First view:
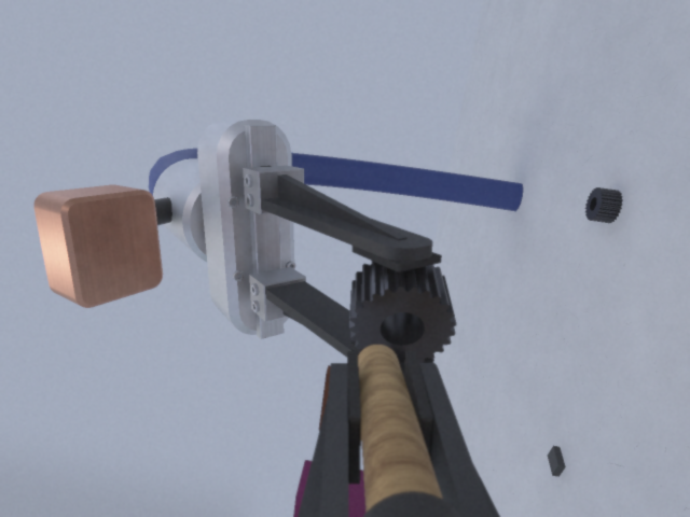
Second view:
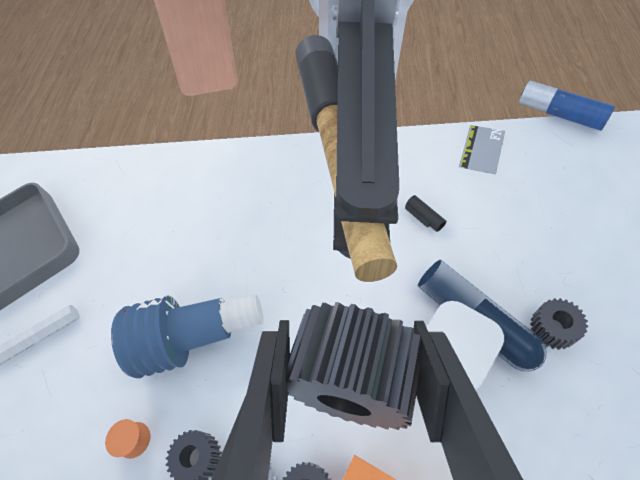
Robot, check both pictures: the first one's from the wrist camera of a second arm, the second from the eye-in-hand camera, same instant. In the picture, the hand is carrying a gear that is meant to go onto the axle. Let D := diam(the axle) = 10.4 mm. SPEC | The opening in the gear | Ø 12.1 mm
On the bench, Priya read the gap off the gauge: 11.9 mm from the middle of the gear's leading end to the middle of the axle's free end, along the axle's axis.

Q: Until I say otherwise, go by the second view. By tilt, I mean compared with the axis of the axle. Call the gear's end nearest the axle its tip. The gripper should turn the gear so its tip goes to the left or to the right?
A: So the tip goes to the left.
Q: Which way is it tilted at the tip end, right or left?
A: right
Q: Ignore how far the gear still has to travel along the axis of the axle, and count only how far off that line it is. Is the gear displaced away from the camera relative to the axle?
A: Yes
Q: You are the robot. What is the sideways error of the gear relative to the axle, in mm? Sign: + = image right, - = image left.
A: -7 mm
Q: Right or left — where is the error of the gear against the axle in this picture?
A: Left
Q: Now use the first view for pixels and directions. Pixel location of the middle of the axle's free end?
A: [377, 364]
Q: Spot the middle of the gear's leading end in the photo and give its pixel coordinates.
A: [402, 329]
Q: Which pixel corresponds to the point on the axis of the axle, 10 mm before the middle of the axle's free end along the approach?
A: [374, 350]
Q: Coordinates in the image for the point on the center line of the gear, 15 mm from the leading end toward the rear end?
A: [398, 295]
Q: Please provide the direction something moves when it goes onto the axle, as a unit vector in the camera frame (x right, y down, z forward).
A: [0.00, 0.14, -0.99]
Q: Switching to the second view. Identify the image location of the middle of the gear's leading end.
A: [361, 333]
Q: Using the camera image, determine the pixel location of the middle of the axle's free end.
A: [376, 270]
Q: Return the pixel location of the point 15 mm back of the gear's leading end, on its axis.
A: [346, 396]
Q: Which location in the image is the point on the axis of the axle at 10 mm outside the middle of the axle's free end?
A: [386, 308]
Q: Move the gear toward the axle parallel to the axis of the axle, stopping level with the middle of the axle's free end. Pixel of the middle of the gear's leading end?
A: [351, 289]
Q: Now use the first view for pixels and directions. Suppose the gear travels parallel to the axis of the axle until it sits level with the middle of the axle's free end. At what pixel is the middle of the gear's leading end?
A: [408, 343]
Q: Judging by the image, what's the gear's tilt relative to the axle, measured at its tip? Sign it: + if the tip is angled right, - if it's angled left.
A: -9°
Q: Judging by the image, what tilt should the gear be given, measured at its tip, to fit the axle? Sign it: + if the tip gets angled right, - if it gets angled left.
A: 9°
